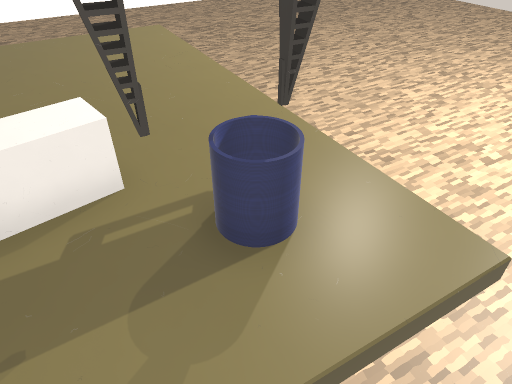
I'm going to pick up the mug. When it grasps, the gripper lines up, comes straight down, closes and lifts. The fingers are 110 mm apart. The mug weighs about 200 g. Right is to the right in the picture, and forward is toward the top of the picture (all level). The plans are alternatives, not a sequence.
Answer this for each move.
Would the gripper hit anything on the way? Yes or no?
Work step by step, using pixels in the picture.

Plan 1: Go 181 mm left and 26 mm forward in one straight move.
Path of the gripper's tip: (218, 118) to (6, 104)
Height above the table: 97 mm to 97 mm
Nothing is in the way.
Answer: No

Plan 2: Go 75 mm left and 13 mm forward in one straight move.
Path of the gripper's tip: (218, 118) to (128, 111)
Height above the table: 97 mm to 97 mm
Nothing is in the way.
Answer: No
